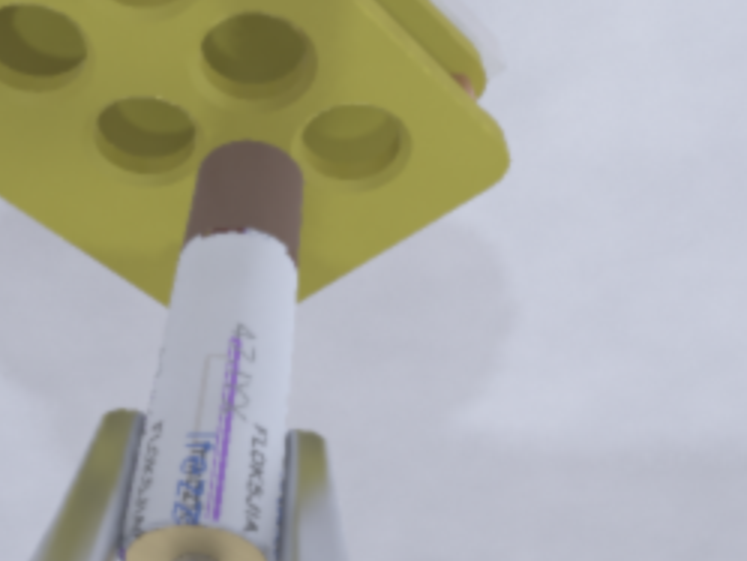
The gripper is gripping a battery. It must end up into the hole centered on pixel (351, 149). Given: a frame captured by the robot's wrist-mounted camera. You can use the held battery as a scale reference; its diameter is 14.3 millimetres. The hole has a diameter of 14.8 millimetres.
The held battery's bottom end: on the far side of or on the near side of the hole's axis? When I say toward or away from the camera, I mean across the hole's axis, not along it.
Near side
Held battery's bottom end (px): [250, 178]
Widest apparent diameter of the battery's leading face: 106 px
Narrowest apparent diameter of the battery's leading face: 78 px
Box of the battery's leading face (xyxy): [198, 138, 303, 217]
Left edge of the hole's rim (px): [300, 151]
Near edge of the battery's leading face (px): [247, 138]
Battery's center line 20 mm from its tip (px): [234, 298]
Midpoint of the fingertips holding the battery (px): [214, 440]
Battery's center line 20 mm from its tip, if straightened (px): [247, 300]
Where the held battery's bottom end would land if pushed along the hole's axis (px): [252, 132]
